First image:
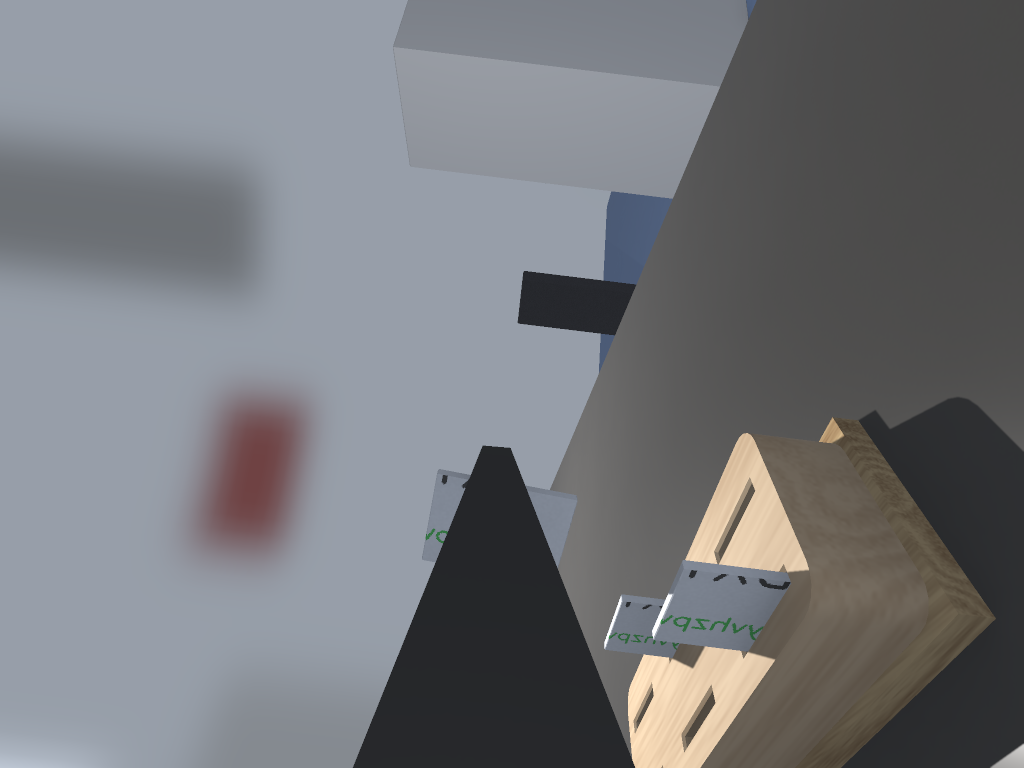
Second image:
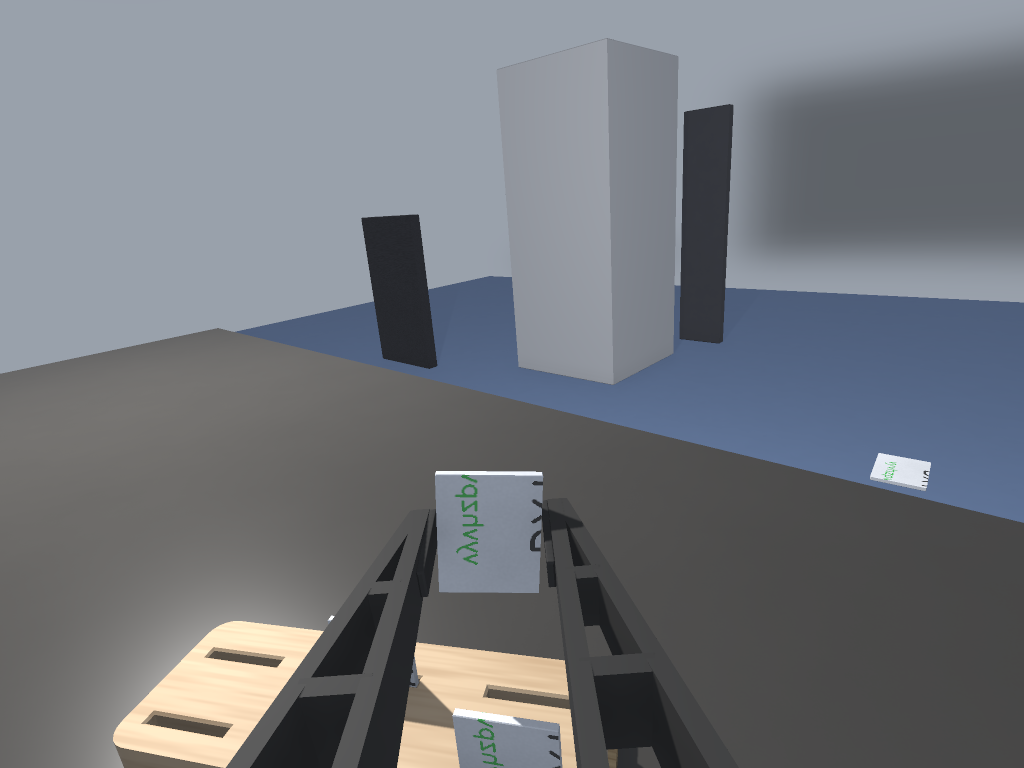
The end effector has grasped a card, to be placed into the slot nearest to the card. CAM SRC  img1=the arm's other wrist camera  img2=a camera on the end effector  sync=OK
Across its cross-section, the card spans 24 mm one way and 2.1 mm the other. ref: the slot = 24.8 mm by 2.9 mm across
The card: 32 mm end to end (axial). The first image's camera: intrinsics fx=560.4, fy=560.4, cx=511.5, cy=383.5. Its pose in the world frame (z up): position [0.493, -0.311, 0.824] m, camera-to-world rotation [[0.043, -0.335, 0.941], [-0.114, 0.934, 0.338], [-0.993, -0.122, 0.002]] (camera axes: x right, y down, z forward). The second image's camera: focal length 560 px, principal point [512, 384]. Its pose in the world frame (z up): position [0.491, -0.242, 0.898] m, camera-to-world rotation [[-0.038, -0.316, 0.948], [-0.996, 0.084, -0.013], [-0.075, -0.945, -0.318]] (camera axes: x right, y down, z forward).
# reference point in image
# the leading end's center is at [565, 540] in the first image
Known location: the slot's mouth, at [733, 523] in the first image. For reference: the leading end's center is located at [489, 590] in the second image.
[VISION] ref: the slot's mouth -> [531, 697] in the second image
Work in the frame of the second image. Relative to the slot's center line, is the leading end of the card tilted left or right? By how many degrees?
Left, 5.0 degrees

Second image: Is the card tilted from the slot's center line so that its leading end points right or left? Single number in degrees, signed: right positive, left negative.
-5.0

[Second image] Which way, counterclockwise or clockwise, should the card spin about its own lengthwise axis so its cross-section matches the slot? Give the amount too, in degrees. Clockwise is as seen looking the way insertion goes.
Clockwise, 13.4 degrees

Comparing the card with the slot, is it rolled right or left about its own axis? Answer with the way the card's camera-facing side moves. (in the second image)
Right

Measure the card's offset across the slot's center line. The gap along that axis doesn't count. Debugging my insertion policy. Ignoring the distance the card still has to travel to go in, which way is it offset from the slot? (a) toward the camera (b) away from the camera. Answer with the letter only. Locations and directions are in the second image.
a

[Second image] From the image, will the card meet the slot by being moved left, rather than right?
No

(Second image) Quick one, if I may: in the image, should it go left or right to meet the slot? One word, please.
right
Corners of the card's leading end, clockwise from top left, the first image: [577, 495], [578, 500], [553, 584], [553, 577]
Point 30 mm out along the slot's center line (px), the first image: [605, 507]
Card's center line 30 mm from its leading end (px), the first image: [438, 517]
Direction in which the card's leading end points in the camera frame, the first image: [0.98, 0.20, 0.05]
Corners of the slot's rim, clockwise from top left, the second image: [488, 686], [577, 698], [576, 708], [485, 695]
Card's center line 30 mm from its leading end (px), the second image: [489, 481]
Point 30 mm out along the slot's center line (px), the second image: [523, 606]
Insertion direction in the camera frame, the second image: [0.08, 0.95, 0.32]
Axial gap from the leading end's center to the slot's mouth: 38.6 mm
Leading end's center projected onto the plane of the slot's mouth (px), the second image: [502, 711]
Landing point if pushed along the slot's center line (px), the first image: [729, 561]

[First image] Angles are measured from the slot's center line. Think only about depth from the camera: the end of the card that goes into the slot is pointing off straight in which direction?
Away from the camera

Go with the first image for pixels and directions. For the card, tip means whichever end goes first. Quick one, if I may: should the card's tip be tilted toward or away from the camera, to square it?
Toward
